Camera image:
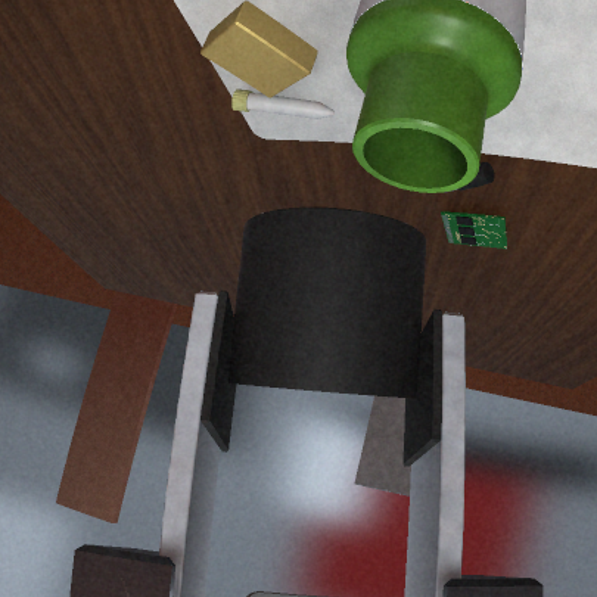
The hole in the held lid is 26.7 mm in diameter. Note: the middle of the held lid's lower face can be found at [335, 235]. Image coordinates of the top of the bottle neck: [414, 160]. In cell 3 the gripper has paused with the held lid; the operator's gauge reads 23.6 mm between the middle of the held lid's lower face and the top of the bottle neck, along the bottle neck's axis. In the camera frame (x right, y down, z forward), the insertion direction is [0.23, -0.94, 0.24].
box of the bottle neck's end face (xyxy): [354, 122, 476, 192]
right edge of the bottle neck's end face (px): [474, 175]
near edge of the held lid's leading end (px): [338, 207]
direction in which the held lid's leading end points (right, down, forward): [0.08, -0.99, 0.08]
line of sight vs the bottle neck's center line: 57 deg
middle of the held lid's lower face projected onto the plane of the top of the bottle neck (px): [363, 124]
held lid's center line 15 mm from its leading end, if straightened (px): [313, 318]

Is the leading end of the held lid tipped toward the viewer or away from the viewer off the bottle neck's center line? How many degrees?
10 deg toward

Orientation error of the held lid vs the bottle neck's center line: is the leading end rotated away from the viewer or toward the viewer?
toward

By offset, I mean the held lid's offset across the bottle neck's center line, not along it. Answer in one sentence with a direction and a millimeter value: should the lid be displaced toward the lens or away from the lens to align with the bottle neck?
It should be displaced 8.1 mm away from the lens.

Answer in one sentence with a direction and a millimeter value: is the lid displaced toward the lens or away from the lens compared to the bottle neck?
It is displaced 8.1 mm toward the lens.

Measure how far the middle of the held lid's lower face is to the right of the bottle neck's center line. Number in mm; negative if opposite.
-11.0

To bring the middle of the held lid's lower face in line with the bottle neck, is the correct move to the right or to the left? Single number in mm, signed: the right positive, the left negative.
11.0
